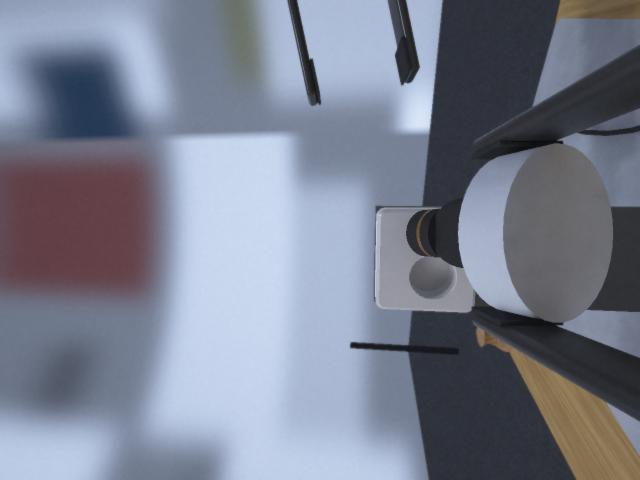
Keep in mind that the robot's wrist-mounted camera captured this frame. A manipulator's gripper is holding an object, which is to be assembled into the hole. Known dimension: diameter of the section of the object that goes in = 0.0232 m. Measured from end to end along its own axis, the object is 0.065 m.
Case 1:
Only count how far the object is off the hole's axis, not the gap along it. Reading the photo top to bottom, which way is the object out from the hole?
Toward the top
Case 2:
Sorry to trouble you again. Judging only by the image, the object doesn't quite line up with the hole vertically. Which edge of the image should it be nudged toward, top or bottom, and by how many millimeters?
Bottom, 24.4 mm
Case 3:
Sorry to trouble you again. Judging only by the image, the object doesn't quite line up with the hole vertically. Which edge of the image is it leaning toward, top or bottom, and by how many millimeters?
Top, 24.4 mm
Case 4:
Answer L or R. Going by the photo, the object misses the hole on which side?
L
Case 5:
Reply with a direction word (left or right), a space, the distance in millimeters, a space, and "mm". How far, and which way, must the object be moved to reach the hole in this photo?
right 7.0 mm
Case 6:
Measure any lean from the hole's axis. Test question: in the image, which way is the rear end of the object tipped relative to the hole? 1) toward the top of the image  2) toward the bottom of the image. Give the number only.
1
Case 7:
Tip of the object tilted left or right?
Left
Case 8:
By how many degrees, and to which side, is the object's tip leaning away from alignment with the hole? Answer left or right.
31 degrees, left
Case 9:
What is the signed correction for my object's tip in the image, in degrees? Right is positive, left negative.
31°
